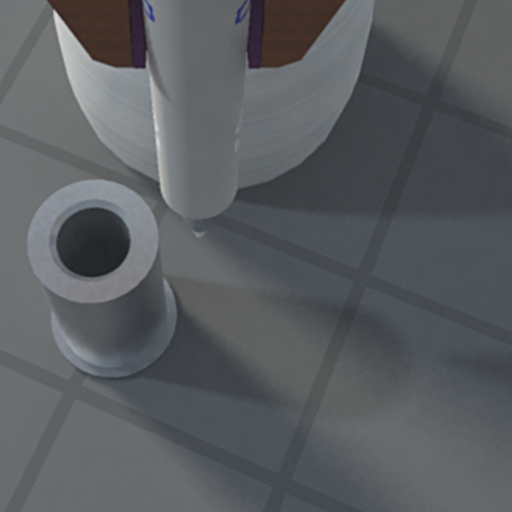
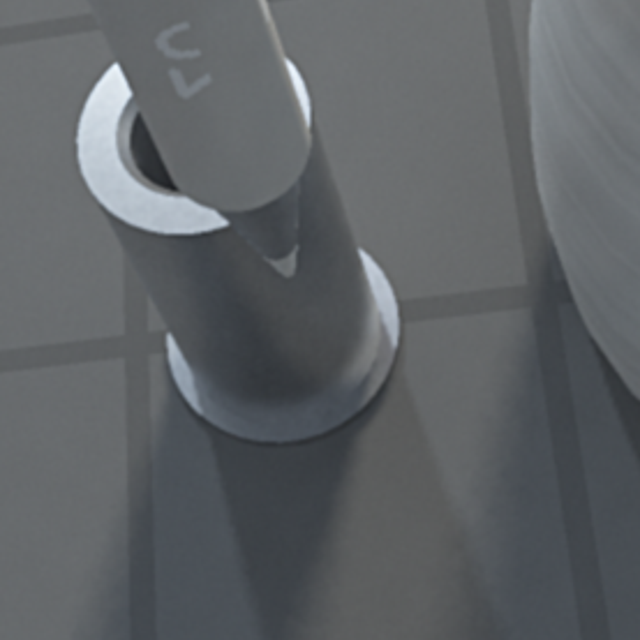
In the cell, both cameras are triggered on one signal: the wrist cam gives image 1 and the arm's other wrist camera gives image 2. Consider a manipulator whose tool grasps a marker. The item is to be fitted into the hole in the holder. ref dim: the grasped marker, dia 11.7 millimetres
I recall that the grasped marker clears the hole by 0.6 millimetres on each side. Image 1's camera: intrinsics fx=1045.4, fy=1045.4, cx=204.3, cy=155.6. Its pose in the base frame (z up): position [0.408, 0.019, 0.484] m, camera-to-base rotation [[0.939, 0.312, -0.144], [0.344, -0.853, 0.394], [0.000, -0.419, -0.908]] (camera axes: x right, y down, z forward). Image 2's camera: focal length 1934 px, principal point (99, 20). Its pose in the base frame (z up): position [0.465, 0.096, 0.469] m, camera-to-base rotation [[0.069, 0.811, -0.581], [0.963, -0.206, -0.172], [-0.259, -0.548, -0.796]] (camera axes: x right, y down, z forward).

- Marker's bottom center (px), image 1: (199, 234)
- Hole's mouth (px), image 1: (92, 239)
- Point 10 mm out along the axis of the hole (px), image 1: (86, 218)
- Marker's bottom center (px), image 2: (288, 270)
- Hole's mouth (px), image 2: (192, 127)
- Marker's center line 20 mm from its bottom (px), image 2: (243, 159)
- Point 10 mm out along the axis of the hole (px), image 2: (167, 71)
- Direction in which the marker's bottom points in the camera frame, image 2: [0.26, 0.55, 0.80]
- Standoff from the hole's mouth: 0.1 mm
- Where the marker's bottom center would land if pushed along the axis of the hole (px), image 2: (288, 271)
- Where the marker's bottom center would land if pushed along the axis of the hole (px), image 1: (199, 234)

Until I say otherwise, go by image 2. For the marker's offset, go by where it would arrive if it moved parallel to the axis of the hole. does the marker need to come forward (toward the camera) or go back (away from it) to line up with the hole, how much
back, 18.0 mm

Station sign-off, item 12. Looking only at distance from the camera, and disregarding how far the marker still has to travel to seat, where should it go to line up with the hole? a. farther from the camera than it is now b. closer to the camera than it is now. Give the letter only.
a

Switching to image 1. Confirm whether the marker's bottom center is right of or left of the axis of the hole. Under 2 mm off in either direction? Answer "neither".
Right

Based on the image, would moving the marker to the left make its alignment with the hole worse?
No
